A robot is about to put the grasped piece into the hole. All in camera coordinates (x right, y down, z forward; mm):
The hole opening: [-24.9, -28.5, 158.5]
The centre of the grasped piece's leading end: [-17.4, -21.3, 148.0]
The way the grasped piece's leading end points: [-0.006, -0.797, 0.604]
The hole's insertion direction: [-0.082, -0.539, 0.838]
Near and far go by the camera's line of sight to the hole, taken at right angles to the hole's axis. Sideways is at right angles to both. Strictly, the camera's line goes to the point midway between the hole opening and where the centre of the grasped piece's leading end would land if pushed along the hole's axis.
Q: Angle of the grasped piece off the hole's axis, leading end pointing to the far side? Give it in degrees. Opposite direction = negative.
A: -20.5
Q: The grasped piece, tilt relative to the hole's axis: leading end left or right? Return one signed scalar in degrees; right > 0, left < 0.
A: 1.1
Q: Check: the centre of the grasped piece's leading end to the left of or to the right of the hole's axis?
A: Right
